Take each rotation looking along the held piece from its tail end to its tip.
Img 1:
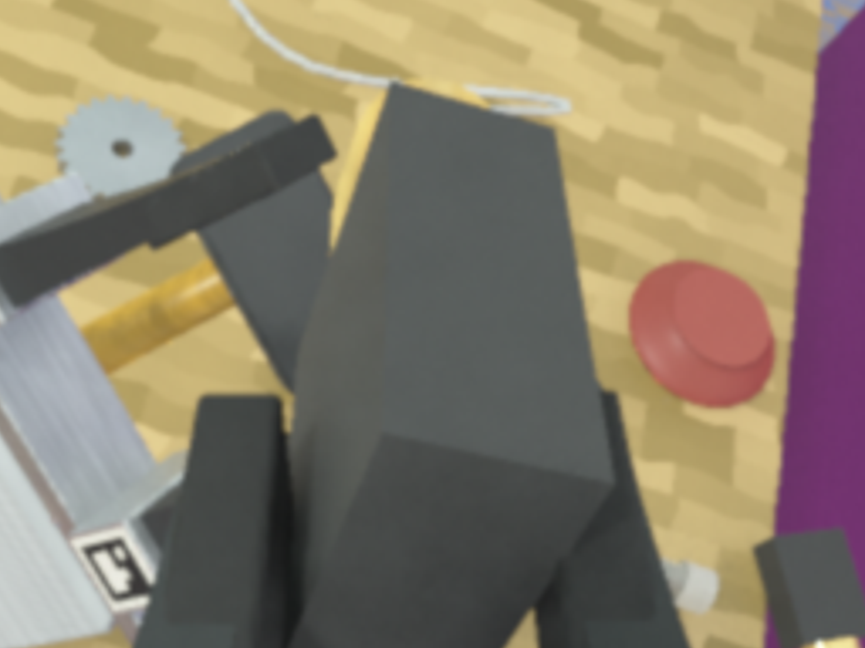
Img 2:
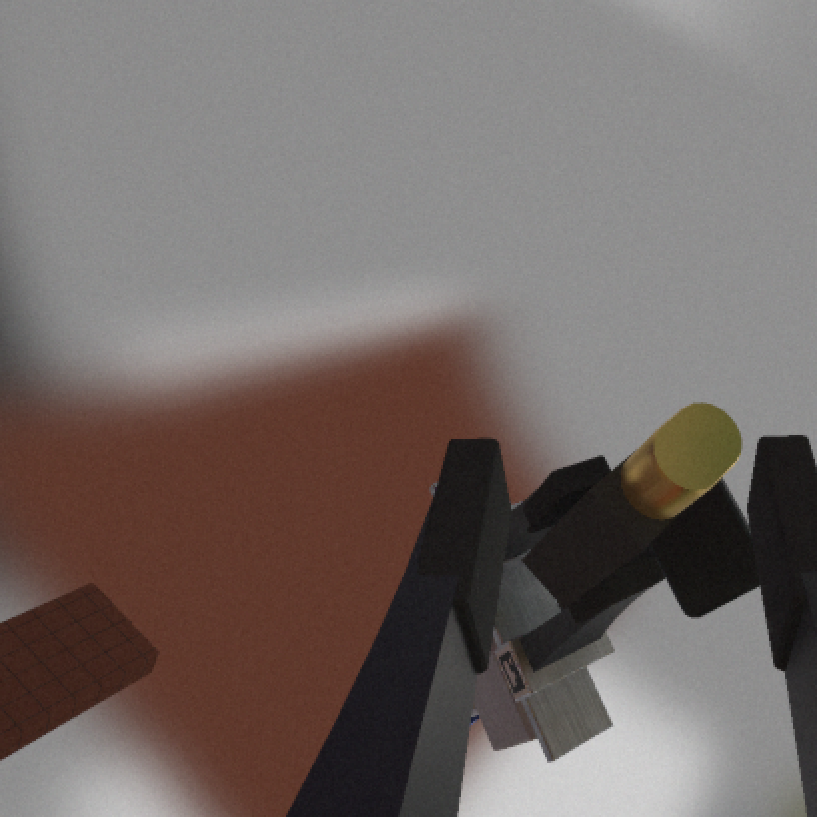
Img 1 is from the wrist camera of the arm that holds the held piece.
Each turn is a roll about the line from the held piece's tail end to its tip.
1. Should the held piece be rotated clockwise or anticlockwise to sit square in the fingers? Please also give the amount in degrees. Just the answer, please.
18 deg anticlockwise

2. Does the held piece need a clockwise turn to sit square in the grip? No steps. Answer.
no
